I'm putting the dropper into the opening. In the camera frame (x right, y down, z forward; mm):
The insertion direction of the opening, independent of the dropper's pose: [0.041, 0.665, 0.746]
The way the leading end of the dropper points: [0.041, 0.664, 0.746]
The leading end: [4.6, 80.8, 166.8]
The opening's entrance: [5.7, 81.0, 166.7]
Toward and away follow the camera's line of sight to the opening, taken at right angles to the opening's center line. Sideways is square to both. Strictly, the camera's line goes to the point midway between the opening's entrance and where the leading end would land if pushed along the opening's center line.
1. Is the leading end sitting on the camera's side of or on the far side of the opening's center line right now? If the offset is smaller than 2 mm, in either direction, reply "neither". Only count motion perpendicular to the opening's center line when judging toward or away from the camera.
neither
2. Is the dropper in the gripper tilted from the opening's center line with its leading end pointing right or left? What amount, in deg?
0°
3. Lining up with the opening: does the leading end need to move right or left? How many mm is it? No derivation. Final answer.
Right, 1.1 mm
